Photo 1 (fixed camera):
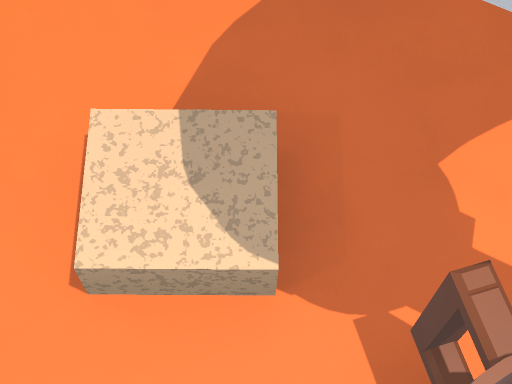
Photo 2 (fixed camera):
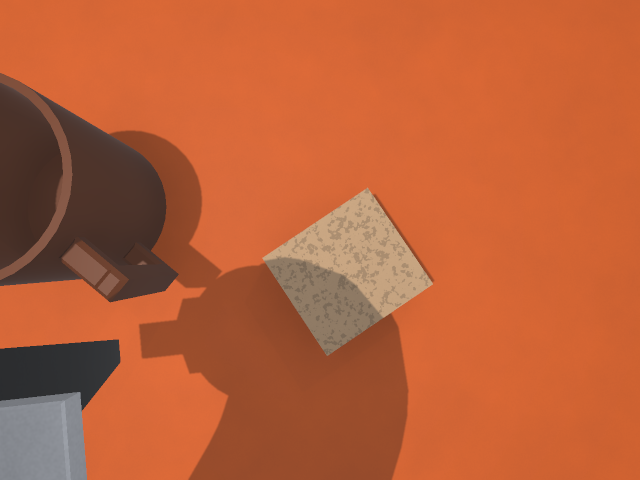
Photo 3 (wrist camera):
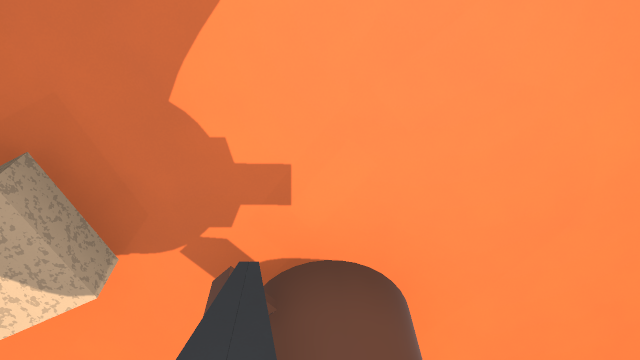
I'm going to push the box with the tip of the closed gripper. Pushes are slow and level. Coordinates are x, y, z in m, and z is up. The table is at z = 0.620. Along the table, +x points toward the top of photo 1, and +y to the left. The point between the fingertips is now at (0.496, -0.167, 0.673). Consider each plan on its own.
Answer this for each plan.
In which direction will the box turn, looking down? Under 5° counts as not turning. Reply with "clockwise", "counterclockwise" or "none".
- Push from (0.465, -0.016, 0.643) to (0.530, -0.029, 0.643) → clockwise
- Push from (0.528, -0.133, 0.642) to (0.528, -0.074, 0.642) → none
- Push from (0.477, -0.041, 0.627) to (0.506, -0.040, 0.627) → clockwise
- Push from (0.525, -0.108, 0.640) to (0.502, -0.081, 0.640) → clockwise
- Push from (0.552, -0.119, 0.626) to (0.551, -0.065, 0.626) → counterclockwise
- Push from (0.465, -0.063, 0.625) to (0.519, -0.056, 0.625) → none
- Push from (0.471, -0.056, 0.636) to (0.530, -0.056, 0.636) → none
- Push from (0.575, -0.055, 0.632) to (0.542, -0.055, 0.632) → none
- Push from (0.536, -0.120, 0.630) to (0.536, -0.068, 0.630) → counterclockwise
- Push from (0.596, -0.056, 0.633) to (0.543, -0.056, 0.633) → none
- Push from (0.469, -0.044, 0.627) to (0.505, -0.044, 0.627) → clockwise
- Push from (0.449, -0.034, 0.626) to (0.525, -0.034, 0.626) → clockwise
